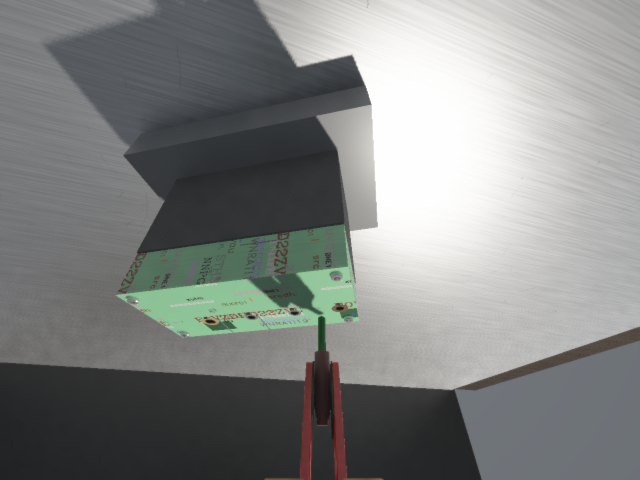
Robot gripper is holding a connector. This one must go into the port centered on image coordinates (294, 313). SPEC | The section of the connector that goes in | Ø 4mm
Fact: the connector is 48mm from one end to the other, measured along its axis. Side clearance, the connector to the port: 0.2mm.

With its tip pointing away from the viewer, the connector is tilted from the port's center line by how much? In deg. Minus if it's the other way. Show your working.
If it were straight, the connector would be seen about 66° from end-on
It's seen about 70° from end-on
Its rear end leans 70 - 66 = 4° away from the viewer, so its tip points toward the viewer
Answer: -4
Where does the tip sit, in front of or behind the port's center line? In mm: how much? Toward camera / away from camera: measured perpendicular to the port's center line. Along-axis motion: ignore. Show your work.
Tip at [321, 317], port at [294, 313]
Gap along the axis ≈ 1.6 mm
Pushed straight in, it lands at [321, 314]
Its miss has a component of 1.1 px away from the viewer
Scale that way ≈ 0.82 px/mm
Offset = 1.1 / 0.82 = 1.3 mm
Answer: 1.3 mm behind
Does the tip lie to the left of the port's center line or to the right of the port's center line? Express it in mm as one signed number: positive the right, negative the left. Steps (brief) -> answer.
Tip at [321, 317], port at [294, 313]
Gap along the axis ≈ 1.6 mm
Pushed straight in, it lands at [321, 314]
Its miss has a component of 26.8 px to the right
Scale that way ≈ 1.87 px/mm
Offset = 26.8 / 1.87 = 14.3 mm
Answer: 14.3
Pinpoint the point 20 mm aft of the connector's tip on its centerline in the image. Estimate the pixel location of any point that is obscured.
[321, 356]
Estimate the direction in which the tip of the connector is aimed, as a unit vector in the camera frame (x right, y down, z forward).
[-0.01, -0.81, 0.59]
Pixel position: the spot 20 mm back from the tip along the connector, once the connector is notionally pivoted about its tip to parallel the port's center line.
[322, 356]
